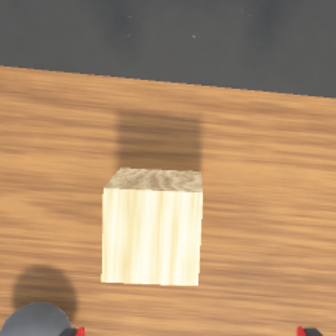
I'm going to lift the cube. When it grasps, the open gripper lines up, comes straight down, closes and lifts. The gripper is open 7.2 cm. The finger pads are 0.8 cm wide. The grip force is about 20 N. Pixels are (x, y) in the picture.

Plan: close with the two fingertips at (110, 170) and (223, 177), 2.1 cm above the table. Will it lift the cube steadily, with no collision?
No.
